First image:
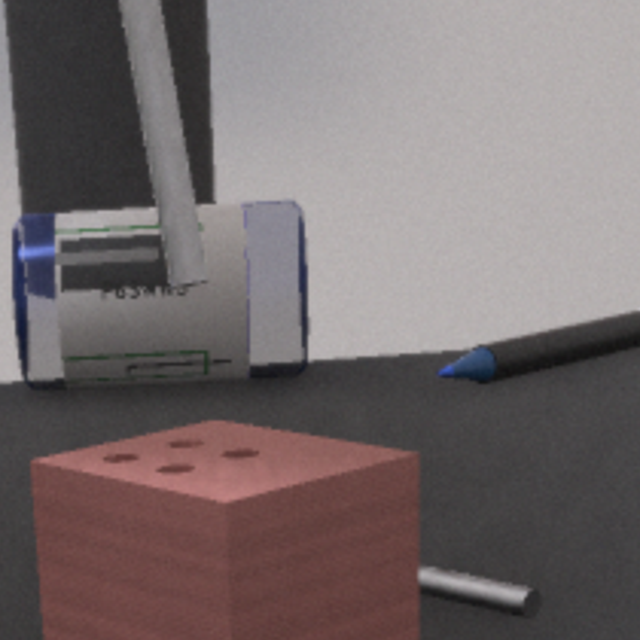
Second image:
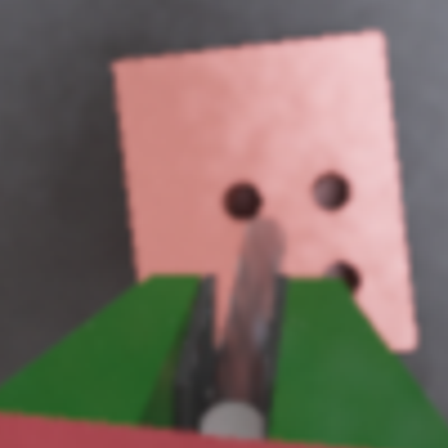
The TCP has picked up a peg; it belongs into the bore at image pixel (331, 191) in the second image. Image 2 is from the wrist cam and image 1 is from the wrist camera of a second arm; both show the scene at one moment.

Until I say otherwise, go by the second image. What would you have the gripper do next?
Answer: Tilt the peg's rear end 14° up in the image, pivoting on its bottom. Move the peg 7 mm right and 6 mm up in the image. Then guide it straight in.
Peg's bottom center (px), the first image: (189, 284)
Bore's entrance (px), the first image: (175, 469)
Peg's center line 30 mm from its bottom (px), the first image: (143, 23)
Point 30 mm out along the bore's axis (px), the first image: (162, 205)
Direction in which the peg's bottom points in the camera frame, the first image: [0.18, 0.97, 0.15]
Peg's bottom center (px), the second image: (265, 237)
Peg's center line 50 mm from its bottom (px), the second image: (240, 393)
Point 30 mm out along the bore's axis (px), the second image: (332, 179)
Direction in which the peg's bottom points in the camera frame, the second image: [0.01, -0.28, 0.96]
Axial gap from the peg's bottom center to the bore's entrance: 20 mm
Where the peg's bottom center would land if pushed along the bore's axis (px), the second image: (271, 240)
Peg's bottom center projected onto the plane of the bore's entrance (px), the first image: (197, 453)
